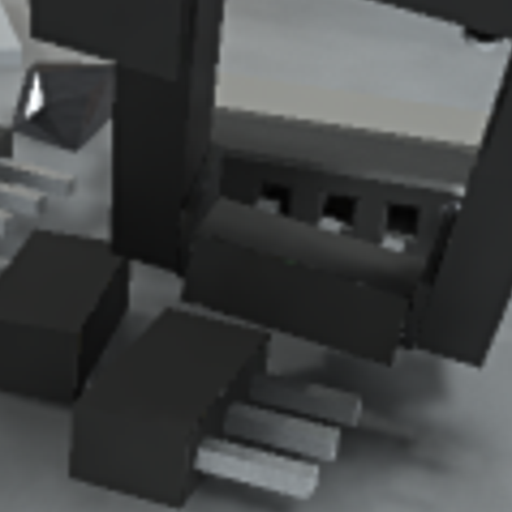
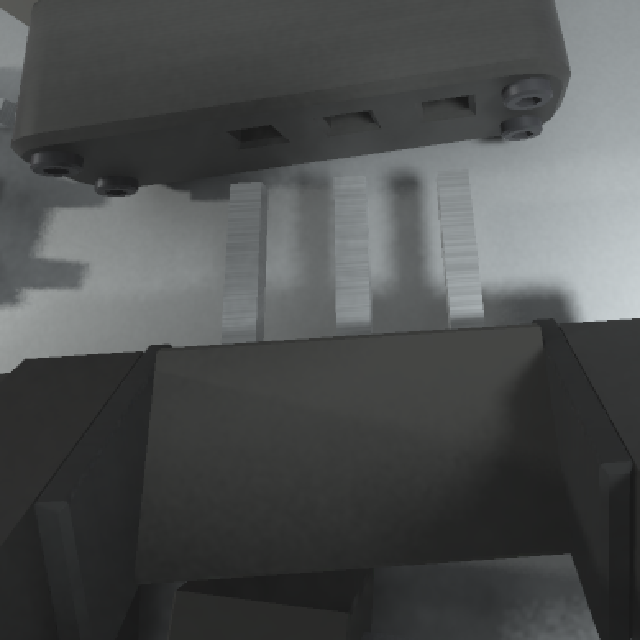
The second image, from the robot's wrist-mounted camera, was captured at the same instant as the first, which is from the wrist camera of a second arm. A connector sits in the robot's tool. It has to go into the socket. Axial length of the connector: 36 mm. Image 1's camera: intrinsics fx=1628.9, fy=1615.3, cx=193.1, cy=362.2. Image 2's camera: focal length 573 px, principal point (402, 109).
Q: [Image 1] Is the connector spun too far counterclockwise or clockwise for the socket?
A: Clockwise

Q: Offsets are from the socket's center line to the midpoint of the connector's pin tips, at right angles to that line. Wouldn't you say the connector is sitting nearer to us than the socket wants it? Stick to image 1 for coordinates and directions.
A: No

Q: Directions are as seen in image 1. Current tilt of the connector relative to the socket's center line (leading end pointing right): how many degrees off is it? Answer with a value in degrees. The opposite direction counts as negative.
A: 3

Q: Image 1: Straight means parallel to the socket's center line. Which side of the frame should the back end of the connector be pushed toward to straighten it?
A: Right

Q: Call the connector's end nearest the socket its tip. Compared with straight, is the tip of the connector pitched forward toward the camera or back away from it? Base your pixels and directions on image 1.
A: The tip is pitched back away from the camera.
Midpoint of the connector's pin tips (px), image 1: (329, 228)
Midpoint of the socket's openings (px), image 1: (337, 211)
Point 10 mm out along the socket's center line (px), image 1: (330, 230)
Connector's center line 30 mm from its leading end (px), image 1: (299, 287)
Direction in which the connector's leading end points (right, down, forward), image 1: [0.24, -0.40, 0.88]
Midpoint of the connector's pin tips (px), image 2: (351, 180)
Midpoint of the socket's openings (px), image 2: (348, 124)
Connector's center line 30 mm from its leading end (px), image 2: (358, 475)
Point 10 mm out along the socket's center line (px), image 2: (354, 205)
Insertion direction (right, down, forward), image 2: [-0.10, -0.93, 0.36]
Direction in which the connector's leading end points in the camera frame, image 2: [-0.06, -0.92, 0.40]
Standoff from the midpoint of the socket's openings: 6.8 mm
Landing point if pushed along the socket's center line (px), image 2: (346, 126)
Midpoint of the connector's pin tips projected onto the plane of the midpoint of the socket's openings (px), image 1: (334, 215)
